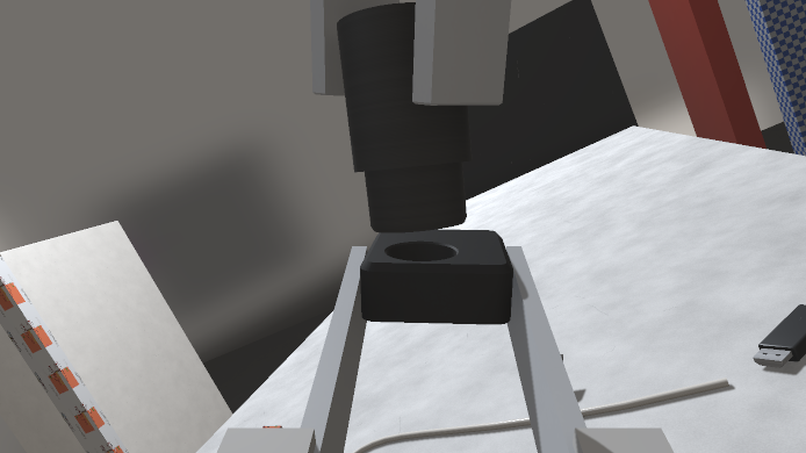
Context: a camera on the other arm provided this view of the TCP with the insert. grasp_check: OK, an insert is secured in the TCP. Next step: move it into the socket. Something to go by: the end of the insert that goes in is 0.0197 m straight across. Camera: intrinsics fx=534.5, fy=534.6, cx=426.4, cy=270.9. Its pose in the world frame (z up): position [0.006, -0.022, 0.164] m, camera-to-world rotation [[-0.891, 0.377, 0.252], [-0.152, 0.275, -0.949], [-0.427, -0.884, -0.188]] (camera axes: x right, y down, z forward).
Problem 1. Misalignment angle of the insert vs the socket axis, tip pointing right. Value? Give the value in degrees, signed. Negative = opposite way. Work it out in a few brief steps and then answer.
Tip at (419, 225)
30 mm back along its center line: (403, 72)
If it were straight, that would be at (419, 69)
The difference has a component of 16.1 px left
At about 5.23 px/mm, that's 16.1 / 5.23 = 3.1 mm
Its rear end leans asin(3.1 / 30) = 6° that way, so its tip points right
Final answer: 6

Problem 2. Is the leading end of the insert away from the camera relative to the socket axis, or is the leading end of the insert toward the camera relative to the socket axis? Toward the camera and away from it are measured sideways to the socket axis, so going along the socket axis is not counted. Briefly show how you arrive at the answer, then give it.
Tip at (419, 225), socket at (421, 250)
Gap along the axis ≈ 15.9 mm
Pushed straight in, it lands at (419, 298)
Its miss has a component of 46.9 px toward the camera
Scale that way ≈ 1.23 px/mm
Offset = 46.9 / 1.23 = 38.1 mm
Final answer: Toward

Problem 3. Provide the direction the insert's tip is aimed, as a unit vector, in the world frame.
[0.33, 0.07, -0.94]

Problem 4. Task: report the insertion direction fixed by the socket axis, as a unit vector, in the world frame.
[0.44, -0.03, -0.90]

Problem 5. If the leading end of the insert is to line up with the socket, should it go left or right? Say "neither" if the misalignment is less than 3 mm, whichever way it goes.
neither

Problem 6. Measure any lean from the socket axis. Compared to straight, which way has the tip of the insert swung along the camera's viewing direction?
Toward the camera

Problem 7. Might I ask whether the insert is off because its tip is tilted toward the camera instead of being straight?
Yes

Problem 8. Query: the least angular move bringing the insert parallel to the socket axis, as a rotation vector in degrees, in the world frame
[-5, -7, -2]

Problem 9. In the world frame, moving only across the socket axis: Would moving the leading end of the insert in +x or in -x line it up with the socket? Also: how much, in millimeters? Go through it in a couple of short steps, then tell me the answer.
Move right ≈ 0.6 mm, along [-0.89, -0.16, -0.43]
Move away from the camera ≈ 38.0 mm, along [0.13, -0.99, 0.10]
x: 0.6 × -0.89 + 38.0 × 0.13 = 4.4 mm
Final answer: +x, 4.4 mm
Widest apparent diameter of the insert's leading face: 91 px
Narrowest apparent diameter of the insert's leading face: 10 px
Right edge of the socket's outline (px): (456, 250)
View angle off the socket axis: 74 deg
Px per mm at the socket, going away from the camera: 1.0
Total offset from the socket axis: 38.0 mm
